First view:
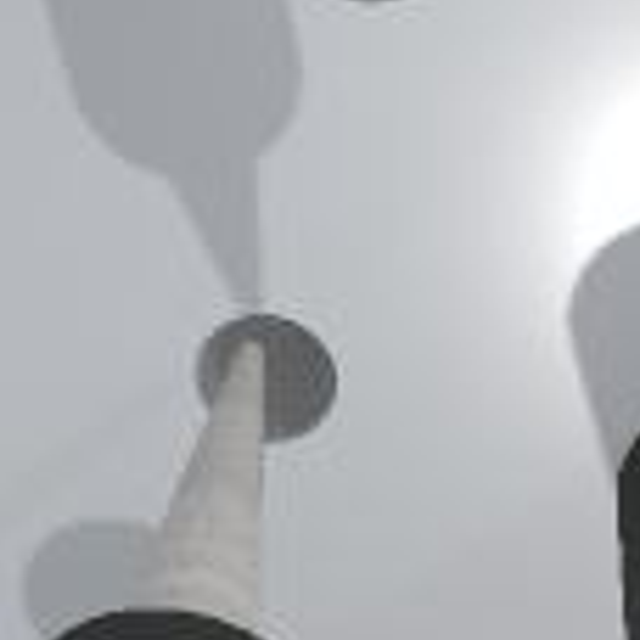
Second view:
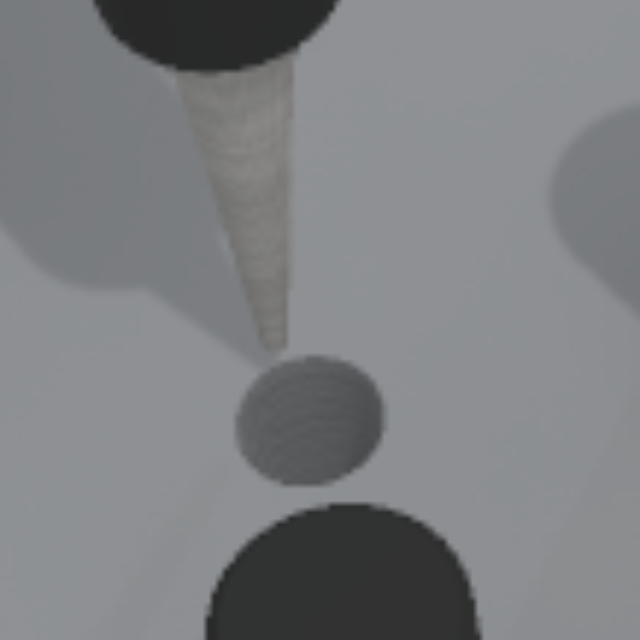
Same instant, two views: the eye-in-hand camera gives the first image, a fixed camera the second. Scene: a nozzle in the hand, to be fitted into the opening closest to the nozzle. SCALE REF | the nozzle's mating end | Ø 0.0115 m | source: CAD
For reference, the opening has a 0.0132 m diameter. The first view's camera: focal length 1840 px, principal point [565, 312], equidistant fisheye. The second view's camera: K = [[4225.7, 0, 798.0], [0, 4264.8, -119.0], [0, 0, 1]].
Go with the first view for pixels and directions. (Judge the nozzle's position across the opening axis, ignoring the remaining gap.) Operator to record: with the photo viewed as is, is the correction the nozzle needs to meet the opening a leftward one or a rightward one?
Rightward
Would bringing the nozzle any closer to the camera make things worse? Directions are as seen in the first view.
Yes
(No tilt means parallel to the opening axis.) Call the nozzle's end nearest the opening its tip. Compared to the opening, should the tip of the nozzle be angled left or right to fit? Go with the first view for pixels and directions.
Right.
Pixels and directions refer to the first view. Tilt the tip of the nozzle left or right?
Right
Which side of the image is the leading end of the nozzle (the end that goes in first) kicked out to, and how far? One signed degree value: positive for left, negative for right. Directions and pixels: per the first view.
2°
